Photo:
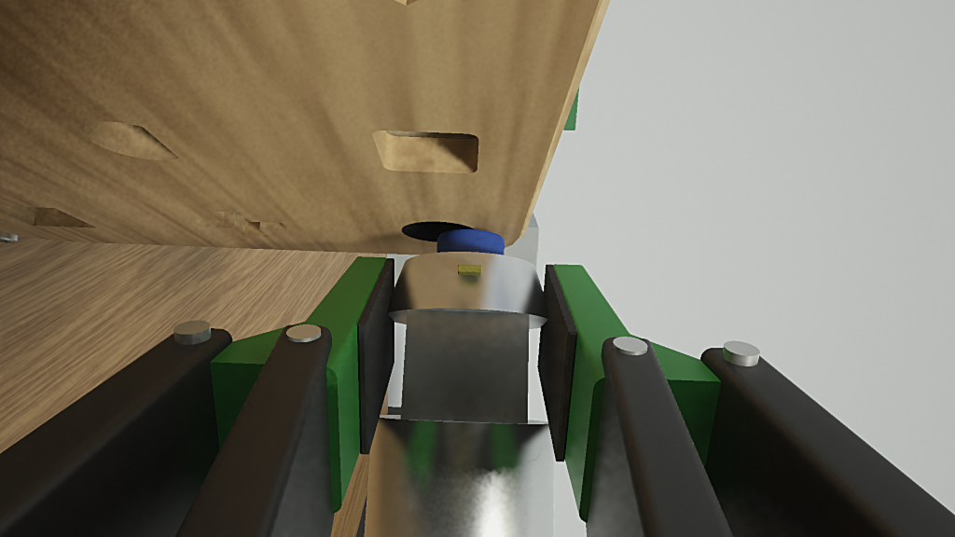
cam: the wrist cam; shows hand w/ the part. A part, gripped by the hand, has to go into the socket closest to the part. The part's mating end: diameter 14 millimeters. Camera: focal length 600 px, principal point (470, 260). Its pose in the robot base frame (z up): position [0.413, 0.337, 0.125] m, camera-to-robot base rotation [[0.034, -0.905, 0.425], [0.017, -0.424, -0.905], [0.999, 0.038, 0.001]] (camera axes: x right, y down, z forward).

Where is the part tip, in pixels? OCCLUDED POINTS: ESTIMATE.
(471, 238)
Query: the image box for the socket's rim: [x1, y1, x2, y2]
[401, 221, 477, 242]
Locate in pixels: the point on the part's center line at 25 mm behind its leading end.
(466, 358)
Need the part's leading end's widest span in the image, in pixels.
63 px
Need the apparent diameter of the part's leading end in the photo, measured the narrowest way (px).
17 px
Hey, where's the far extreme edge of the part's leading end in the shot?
(469, 246)
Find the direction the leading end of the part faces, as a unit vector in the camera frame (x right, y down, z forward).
[0.04, -0.97, 0.23]
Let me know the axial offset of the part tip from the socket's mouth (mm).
1 mm
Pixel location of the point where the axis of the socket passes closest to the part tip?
(439, 235)
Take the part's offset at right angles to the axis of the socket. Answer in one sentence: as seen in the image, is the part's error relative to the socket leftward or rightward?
Its error is rightward.
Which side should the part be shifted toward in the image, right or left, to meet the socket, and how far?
Left, 7 mm
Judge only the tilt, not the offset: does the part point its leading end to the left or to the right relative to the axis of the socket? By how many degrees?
0 degrees
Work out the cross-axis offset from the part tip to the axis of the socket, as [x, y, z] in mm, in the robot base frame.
[-0.2, 0.8, -6.5]
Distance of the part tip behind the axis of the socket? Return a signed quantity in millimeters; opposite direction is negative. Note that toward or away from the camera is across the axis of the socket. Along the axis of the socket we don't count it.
+1
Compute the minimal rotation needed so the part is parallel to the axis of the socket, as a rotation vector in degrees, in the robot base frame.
[0, 0, 0]
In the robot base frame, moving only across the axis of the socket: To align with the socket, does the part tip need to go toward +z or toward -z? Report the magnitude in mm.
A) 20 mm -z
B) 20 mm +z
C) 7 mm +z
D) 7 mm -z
D
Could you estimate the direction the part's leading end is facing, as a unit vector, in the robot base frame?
[0.98, 0.21, 0.00]
